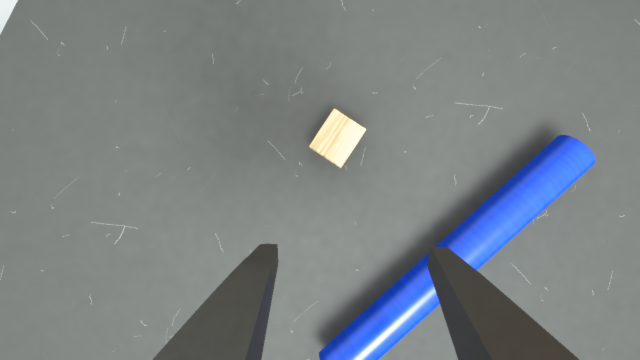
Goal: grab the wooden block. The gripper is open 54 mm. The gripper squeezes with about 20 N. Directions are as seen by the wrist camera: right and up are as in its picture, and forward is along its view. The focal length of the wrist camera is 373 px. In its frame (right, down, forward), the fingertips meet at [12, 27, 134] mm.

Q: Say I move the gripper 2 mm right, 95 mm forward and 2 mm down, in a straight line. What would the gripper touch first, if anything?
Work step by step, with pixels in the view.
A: Path of the gripper's tip: [353, 254] to [341, 225]
Height above the table: 87 mm to -8 mm
After 86 mm, a finger hits the table at [290, 231].
Answer: The table

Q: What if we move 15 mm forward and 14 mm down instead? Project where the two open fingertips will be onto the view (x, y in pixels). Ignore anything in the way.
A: [282, 281] and [417, 284]
